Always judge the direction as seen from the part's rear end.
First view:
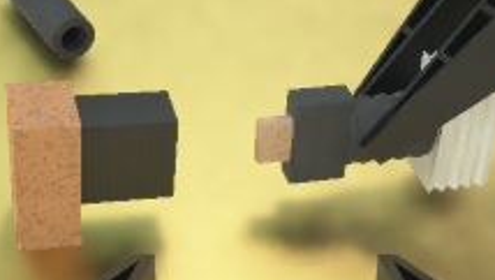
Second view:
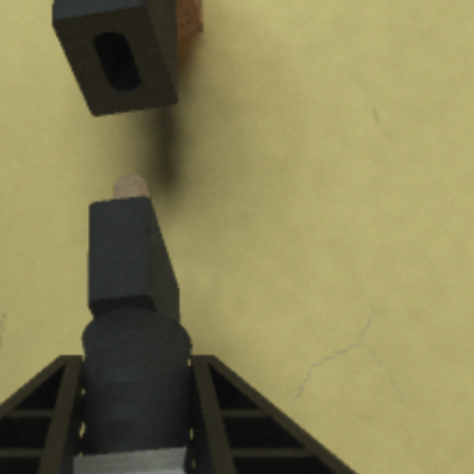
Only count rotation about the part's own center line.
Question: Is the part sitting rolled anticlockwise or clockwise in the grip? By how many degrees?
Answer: 11 deg anticlockwise
